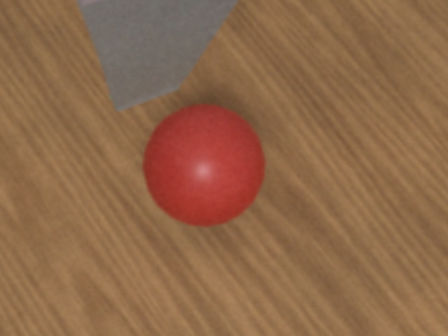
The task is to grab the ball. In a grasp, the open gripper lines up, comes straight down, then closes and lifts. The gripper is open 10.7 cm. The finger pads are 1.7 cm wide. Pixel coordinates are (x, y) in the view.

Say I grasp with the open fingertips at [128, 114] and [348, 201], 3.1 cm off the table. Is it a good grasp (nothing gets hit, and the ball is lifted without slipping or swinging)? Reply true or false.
true
